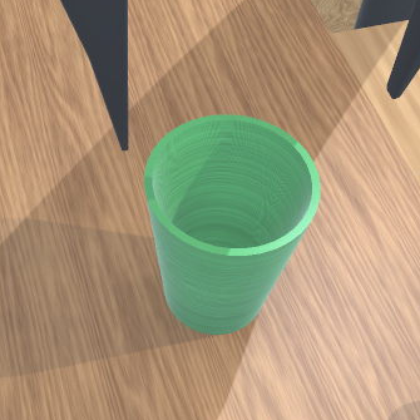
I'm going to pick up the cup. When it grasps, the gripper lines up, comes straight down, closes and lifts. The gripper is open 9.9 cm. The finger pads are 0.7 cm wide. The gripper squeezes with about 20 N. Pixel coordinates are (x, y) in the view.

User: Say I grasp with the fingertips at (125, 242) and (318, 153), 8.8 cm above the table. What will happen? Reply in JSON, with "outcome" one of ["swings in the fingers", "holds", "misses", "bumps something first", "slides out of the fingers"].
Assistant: {"outcome": "holds"}
